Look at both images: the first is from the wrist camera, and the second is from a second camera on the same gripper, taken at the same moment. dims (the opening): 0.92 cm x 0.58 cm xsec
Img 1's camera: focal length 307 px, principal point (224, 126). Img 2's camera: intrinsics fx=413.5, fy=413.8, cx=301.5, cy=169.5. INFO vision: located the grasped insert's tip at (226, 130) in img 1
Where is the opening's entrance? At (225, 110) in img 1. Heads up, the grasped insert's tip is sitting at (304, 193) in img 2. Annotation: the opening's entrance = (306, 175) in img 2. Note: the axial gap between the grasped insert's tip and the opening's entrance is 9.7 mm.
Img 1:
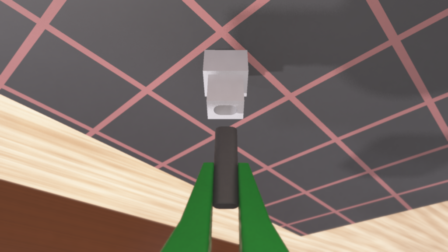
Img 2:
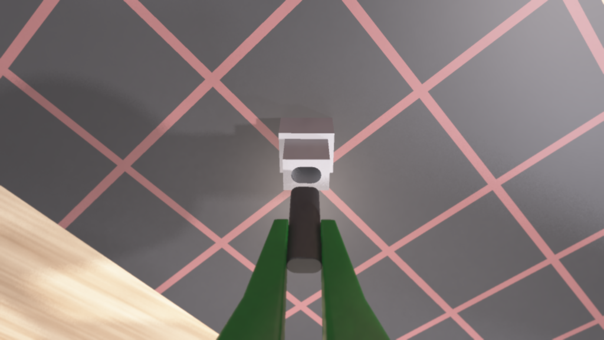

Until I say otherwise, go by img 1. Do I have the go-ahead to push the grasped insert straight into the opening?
Yes. It's lined up and straight, so guide it straight in.
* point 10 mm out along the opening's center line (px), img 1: (225, 130)
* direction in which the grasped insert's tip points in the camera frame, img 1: [0.01, -0.79, 0.61]
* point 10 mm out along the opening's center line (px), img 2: (306, 193)
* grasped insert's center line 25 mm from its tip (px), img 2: (304, 252)
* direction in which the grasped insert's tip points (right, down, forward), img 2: [0.01, -0.50, 0.87]
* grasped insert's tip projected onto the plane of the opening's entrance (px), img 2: (305, 175)
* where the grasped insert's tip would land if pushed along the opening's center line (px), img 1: (226, 109)
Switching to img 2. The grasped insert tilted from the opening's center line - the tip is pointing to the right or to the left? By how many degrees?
0°
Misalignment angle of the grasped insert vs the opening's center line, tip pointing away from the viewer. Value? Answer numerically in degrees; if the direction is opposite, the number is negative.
0
